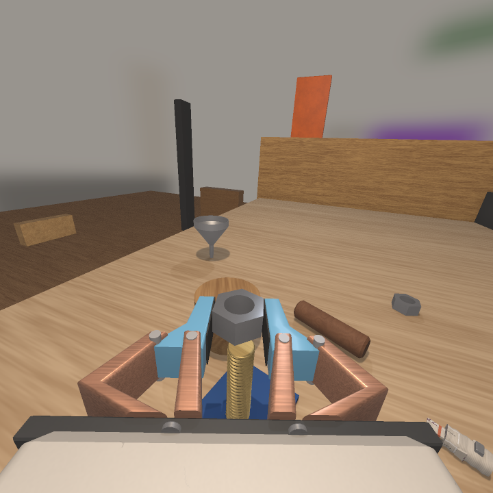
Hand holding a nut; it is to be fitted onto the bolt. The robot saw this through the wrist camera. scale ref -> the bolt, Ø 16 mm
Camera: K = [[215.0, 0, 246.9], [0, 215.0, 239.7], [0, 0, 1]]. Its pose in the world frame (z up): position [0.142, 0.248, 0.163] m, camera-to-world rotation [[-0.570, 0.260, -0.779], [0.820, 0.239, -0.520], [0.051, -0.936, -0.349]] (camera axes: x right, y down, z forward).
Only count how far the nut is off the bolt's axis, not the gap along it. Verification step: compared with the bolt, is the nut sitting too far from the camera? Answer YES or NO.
YES
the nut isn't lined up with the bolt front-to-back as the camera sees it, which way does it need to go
forward, toward the camera
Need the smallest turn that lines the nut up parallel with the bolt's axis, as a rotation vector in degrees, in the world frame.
[0, 0, 0]
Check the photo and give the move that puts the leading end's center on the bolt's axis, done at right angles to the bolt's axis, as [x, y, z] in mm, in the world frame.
[-0.1, 2.7, 0.0]
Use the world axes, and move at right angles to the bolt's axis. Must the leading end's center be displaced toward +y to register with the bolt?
Yes
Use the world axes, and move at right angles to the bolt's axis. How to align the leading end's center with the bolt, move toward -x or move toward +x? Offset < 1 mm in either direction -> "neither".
neither
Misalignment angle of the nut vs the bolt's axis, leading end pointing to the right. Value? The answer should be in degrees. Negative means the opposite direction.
0
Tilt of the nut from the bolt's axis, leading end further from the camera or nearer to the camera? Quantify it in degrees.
0°
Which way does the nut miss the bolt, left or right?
left
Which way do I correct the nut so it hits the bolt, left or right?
right
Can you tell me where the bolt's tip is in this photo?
(241, 345)
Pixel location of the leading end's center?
(238, 324)
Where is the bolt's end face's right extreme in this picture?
(254, 346)
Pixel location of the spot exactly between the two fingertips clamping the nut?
(238, 310)
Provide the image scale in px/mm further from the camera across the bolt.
1.4
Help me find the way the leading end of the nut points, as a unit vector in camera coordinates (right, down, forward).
[-0.05, 0.94, 0.35]
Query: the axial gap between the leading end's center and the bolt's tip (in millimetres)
14
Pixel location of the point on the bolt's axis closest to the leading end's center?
(242, 326)
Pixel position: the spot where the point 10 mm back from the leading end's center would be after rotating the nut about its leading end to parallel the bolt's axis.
(239, 309)
